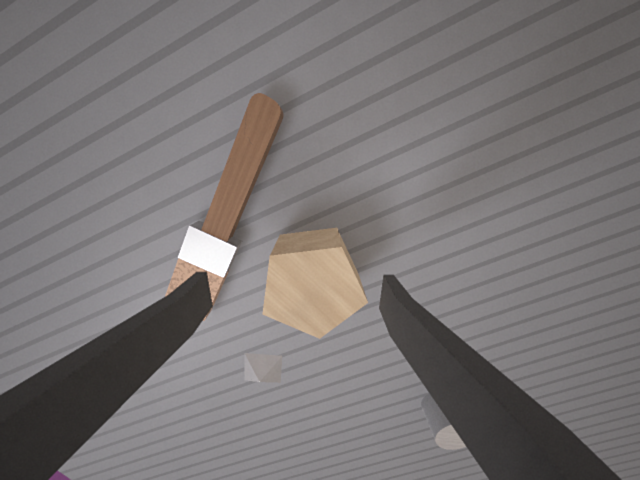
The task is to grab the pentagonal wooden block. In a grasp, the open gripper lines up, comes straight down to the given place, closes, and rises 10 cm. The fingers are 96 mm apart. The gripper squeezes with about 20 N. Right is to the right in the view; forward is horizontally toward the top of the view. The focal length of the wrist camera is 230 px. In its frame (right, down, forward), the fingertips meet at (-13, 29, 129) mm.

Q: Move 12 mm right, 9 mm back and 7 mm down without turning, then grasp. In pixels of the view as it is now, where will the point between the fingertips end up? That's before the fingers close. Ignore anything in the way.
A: (317, 296)

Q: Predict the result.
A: The fingers miss it, and close on air.

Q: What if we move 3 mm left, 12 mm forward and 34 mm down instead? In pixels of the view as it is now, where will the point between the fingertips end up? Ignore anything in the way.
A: (295, 248)

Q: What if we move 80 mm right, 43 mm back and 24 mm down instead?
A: (411, 322)

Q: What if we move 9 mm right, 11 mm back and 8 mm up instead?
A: (311, 316)
